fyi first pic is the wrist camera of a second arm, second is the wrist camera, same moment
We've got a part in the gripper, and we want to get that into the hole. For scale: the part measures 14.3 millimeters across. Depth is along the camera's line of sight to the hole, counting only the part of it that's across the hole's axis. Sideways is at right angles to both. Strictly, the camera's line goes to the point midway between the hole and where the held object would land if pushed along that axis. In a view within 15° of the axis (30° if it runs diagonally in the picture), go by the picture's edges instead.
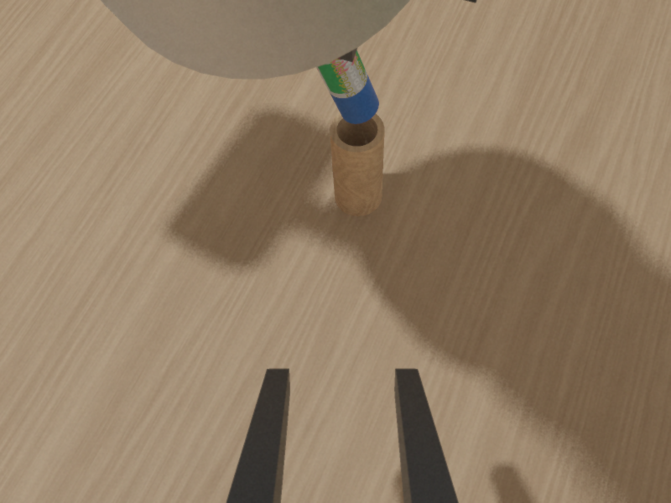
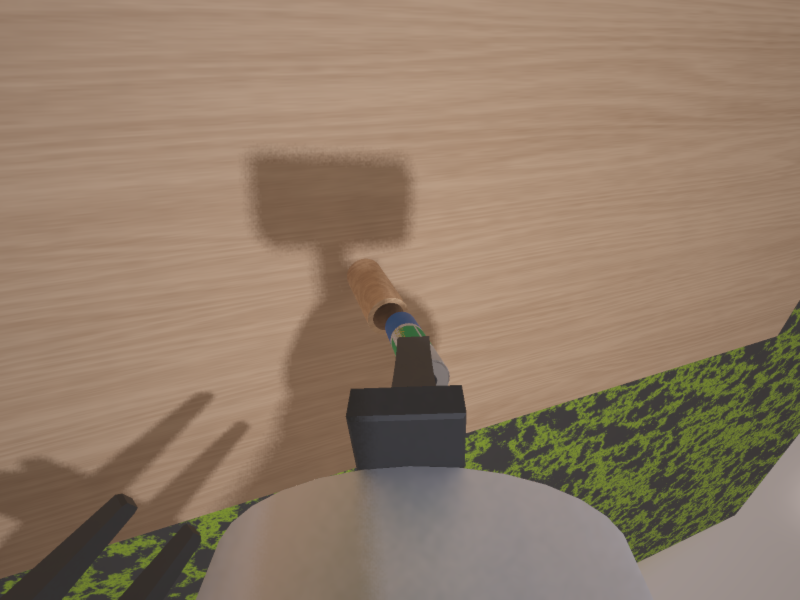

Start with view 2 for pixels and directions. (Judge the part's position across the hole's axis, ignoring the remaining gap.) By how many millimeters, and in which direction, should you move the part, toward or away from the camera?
1 mm toward the camera
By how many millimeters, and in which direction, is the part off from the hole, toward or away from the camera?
1 mm away from the camera
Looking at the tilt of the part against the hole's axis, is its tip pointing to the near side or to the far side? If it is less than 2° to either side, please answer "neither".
far side
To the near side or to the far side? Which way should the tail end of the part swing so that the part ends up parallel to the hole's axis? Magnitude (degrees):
16.1° to the far side
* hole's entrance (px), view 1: (357, 129)
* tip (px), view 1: (360, 107)
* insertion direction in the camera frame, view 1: [0.03, 0.46, 0.89]
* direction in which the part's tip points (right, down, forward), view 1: [0.30, 0.41, 0.86]
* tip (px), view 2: (400, 326)
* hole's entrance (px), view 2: (388, 316)
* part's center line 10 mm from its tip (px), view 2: (405, 334)
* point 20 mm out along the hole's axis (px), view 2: (402, 341)
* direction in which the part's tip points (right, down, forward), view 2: [-0.18, -0.28, 0.94]
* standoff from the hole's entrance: 9 mm
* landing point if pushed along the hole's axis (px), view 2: (394, 315)
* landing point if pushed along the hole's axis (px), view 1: (360, 124)
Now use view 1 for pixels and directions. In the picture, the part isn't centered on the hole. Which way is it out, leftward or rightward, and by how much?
Rightward, 1 mm
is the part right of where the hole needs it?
yes
